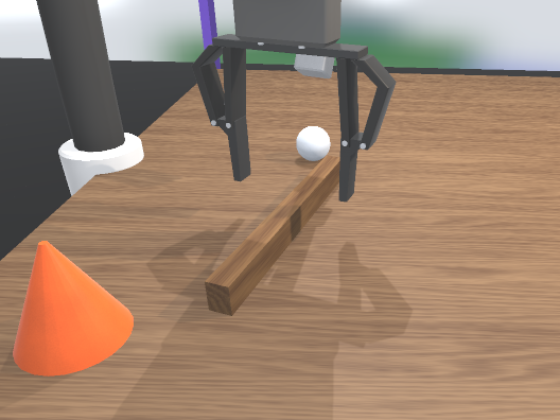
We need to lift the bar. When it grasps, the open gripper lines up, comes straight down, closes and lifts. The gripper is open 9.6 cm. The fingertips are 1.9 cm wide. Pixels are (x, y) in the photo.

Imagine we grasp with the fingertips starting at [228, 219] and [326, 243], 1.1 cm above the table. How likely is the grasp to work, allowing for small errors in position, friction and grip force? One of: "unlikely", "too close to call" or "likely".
likely
